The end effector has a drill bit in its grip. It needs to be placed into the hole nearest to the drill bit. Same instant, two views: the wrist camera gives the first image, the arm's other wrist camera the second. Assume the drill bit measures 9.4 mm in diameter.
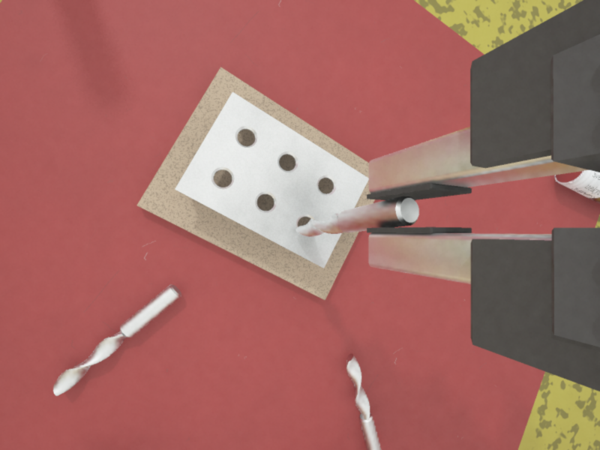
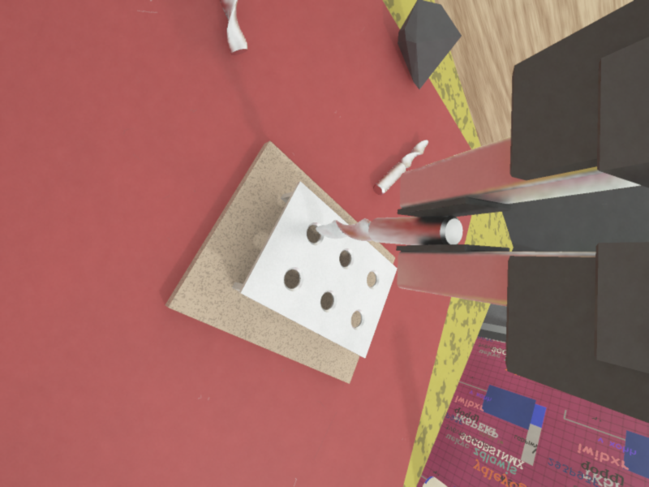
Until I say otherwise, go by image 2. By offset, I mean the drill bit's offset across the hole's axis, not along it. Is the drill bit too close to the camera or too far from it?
Too far
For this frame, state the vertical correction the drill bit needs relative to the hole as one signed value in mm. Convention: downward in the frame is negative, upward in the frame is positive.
-2.3 mm
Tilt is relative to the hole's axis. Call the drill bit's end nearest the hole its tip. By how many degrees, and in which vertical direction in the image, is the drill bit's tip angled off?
3° up
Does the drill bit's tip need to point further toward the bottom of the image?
Yes
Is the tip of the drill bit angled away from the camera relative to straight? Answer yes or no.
yes
